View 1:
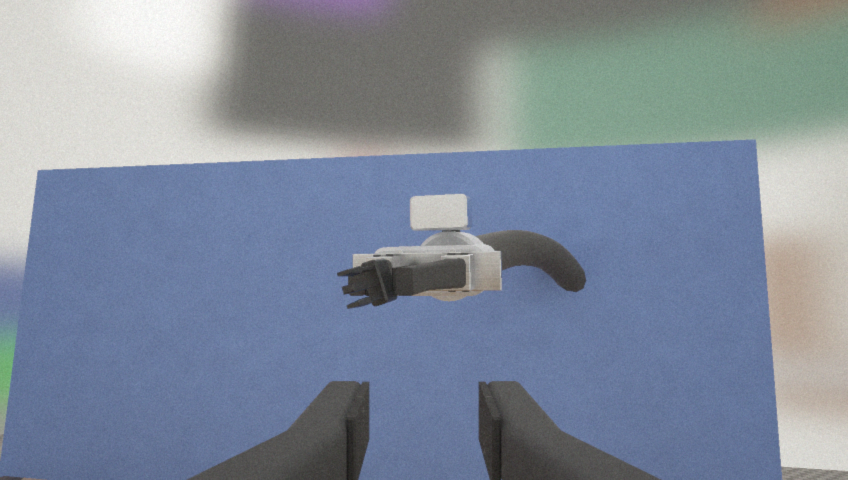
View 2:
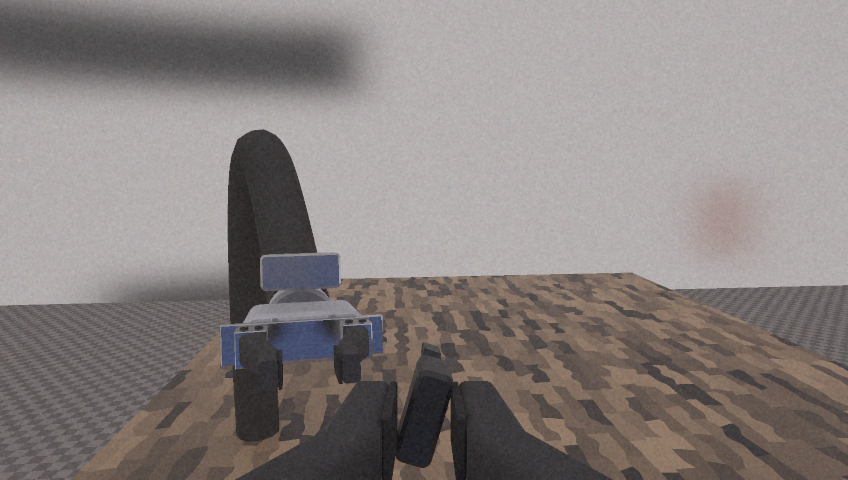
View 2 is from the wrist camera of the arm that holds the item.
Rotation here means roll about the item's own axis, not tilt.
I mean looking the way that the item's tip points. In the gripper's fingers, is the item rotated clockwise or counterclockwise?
clockwise
